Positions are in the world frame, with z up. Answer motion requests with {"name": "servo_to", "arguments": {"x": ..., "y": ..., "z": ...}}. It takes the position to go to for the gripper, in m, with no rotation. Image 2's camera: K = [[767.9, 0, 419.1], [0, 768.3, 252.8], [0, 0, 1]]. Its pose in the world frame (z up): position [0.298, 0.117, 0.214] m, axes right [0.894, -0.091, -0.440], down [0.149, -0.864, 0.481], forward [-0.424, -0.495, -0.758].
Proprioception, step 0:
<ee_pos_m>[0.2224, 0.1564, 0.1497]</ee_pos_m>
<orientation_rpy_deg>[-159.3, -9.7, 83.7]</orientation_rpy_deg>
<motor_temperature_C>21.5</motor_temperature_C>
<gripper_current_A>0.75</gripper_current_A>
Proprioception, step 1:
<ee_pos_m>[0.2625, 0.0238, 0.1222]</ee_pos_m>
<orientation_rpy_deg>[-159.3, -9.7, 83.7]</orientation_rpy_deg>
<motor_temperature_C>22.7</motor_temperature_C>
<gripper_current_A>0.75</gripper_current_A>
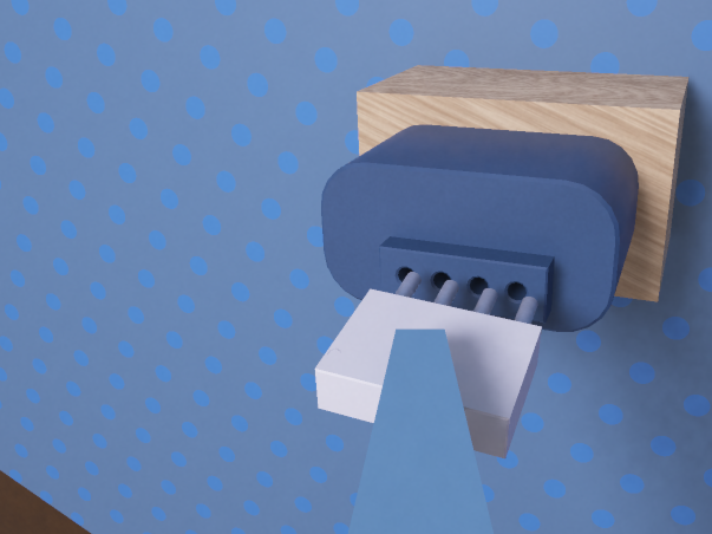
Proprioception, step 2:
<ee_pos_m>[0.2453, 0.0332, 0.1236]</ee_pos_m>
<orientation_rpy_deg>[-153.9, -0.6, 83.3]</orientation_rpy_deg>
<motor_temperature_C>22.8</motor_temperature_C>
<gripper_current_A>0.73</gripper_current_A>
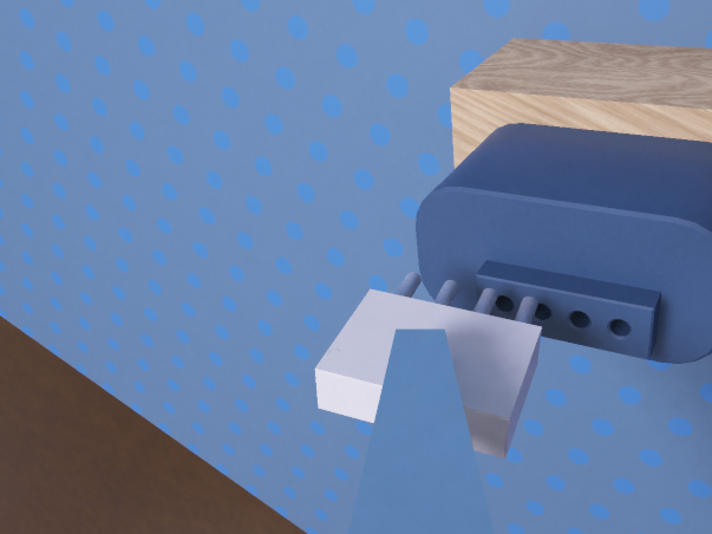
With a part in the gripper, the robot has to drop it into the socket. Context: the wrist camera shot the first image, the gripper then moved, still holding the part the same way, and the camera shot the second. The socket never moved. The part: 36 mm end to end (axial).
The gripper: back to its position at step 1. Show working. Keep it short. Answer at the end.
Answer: Now at [0.2453, 0.0332, 0.1236]
Move by [0.0172, -0.0094, -0.0014]
x: 0.2453 + 0.0172 = 0.2625
y: 0.0332 - 0.0094 = 0.0238
z: 0.1236 - 0.0014 = 0.1222
So: {"name": "servo_to", "arguments": {"x": 0.2625, "y": 0.0238, "z": 0.1222}}
